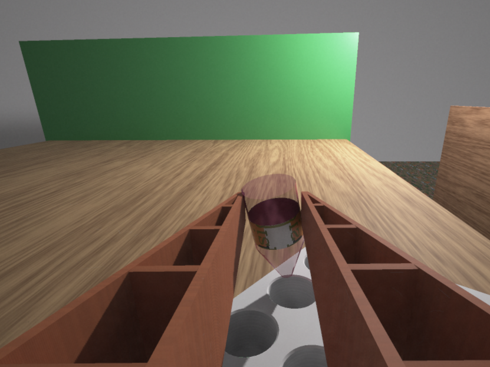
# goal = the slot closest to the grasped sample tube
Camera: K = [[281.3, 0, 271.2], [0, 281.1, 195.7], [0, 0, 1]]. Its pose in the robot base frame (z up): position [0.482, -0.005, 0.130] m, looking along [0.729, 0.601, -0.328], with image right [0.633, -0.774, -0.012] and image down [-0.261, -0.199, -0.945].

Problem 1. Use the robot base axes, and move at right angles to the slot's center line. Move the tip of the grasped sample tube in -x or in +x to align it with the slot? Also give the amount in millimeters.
-x, 3 mm
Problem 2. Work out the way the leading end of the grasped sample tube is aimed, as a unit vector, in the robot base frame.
[0.22, -0.04, -0.98]
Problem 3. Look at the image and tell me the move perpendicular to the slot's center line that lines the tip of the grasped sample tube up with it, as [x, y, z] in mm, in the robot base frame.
[-3.5, -7.0, 0.0]
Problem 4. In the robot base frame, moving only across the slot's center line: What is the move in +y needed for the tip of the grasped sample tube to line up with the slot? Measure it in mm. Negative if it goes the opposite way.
-7
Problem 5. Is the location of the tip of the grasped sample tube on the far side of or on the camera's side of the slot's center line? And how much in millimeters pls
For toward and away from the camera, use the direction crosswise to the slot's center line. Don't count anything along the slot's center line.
far side, 7 mm
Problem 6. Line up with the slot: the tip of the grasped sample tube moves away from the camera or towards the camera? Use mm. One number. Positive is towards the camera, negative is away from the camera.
7
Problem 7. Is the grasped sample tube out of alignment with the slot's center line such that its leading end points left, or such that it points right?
right
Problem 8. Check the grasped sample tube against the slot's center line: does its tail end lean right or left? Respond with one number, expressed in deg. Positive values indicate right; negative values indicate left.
-9.2
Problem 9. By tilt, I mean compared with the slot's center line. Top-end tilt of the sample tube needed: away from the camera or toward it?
The top end needs tilting 8.8° away from the camera.
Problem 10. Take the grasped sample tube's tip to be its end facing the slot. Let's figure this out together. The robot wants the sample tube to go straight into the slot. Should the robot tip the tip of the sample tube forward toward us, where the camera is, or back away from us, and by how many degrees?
Forward toward us, 8.8 degrees.
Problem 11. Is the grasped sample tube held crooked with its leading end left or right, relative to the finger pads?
right
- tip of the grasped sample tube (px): (286, 273)
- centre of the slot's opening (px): (293, 290)
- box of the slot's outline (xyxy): [268, 275, 318, 307]
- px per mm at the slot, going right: 1.8
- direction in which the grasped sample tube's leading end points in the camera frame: [0.18, 0.87, 0.45]
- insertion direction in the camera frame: [0.01, 0.94, 0.33]
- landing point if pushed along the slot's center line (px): (286, 282)
